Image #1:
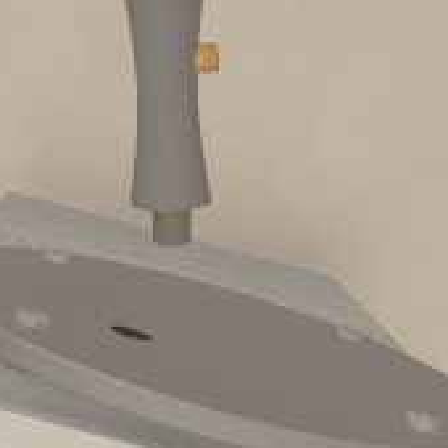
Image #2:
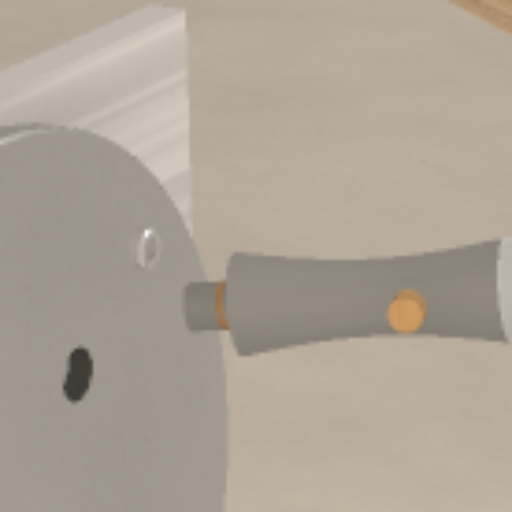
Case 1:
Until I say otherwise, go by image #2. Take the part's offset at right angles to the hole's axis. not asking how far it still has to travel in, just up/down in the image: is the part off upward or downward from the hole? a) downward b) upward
b

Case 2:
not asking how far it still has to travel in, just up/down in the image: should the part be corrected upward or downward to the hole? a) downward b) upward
a

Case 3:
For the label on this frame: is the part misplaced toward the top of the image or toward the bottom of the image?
Top

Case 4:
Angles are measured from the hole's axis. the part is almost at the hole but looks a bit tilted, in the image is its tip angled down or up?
its tip is angled down.

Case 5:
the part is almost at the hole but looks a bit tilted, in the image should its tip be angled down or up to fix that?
its tip should be angled up.

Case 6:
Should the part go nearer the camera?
No

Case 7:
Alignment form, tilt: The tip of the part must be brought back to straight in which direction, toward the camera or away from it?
The tip must be brought back 13° away from the camera.

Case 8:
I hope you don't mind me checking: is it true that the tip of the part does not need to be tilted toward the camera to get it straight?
Yes
